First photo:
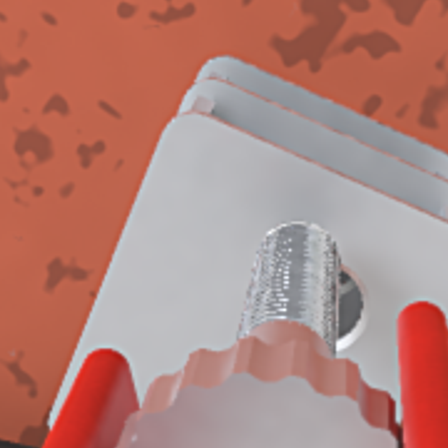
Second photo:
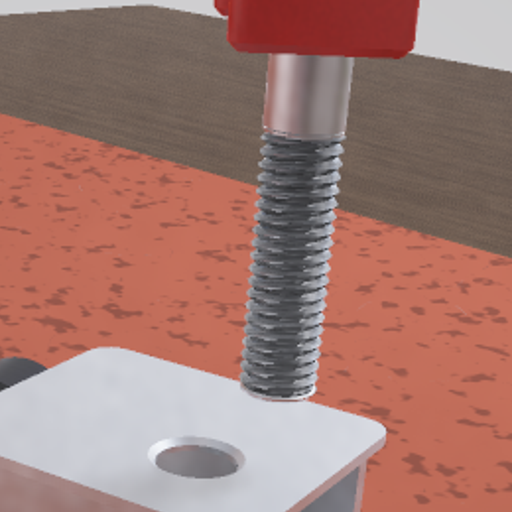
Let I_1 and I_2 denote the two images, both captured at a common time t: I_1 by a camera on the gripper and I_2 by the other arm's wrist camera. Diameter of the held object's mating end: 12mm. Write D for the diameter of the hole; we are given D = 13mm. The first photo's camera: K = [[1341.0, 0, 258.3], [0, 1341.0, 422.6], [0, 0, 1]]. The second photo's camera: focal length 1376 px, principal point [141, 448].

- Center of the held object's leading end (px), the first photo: [298, 259]
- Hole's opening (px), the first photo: [319, 307]
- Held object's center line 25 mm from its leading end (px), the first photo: [289, 322]
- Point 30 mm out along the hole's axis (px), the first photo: [313, 385]
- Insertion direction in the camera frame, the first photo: [0.07, -0.42, 0.90]
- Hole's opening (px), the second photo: [196, 456]
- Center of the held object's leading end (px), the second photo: [277, 389]
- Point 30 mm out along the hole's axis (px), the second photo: [211, 271]
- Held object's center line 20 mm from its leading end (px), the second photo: [290, 263]
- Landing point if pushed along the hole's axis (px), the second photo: [270, 458]
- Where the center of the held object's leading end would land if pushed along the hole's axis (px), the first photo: [302, 235]
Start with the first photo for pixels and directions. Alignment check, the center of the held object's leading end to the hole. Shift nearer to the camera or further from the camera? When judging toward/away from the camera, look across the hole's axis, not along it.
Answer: Further
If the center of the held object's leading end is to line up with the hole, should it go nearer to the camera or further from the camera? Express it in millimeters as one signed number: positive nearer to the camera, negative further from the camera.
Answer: -10.9
